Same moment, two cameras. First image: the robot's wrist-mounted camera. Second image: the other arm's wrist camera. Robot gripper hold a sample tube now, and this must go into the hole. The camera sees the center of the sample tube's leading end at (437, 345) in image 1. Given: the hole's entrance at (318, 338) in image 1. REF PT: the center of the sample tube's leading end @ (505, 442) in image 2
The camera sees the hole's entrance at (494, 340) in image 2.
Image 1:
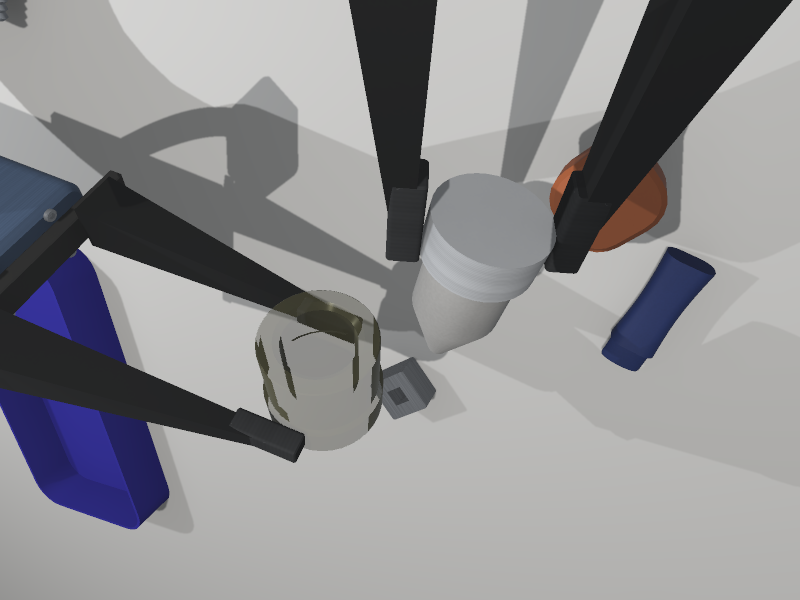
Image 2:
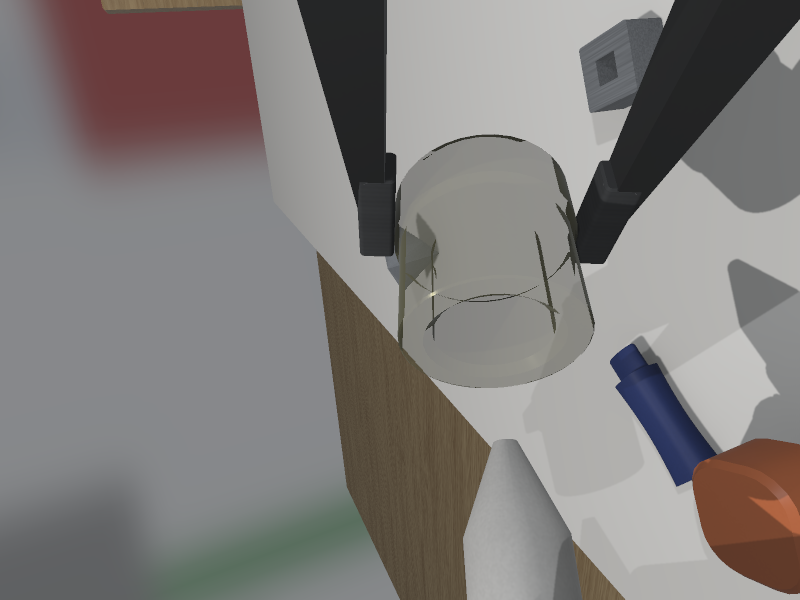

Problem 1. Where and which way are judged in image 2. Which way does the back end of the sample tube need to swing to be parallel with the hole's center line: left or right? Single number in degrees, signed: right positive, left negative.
-1
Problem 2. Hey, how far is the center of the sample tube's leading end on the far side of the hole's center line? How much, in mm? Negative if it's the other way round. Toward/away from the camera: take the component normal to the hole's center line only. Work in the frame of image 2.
36.8
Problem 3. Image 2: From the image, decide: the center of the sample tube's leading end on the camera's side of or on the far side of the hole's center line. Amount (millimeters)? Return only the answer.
far side, 36.8 mm
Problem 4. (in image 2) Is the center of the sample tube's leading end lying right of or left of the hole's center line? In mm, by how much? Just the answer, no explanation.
0.0 mm
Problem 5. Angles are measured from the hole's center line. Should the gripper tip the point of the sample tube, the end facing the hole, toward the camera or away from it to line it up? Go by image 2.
Away from it
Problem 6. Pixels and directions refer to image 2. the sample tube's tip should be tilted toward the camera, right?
no
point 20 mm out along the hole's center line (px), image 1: (313, 300)
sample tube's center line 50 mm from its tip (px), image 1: (487, 232)
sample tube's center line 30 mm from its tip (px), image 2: (521, 577)
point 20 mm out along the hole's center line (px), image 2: (504, 432)
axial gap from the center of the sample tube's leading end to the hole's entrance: 5.5 mm
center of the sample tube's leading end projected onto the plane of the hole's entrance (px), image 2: (503, 422)
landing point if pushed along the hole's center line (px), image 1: (435, 354)
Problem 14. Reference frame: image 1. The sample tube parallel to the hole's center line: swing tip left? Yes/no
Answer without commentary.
no
